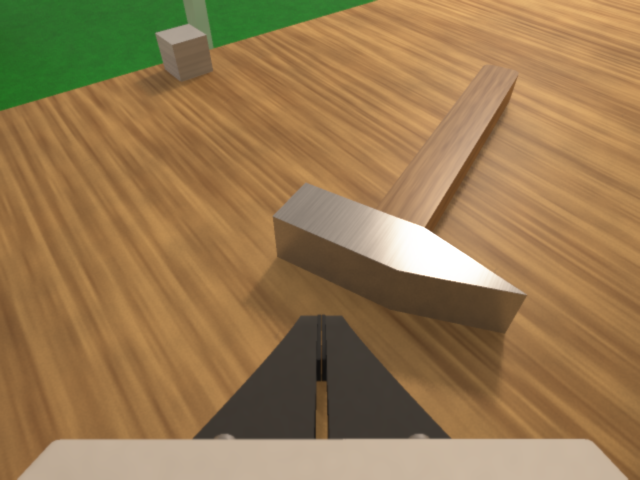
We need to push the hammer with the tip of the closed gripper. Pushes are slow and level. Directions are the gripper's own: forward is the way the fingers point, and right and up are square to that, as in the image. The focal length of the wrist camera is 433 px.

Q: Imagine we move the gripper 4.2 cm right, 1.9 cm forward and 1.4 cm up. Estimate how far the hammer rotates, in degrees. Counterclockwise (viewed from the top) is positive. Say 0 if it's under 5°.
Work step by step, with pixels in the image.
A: The push goes from [321, 323] to [421, 275].
In the image, it goes mostly right.
The center of mass is at [382, 239].
The push's line passes below the center of mass.
Pushing right, below the center of mass, turns it counterclockwise.
Answer: 15
